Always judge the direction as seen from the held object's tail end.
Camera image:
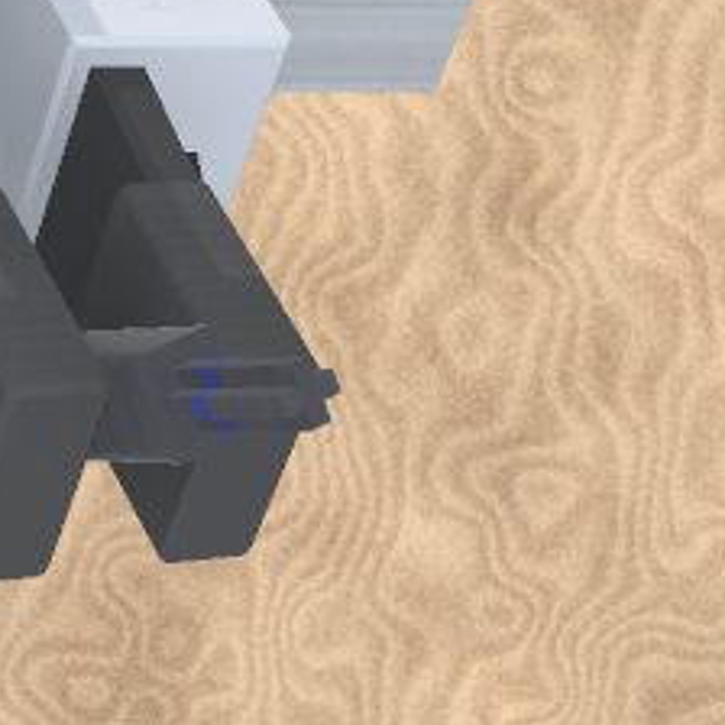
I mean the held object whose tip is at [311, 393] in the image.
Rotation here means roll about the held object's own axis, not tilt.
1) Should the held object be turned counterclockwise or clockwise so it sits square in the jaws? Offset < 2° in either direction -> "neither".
counterclockwise
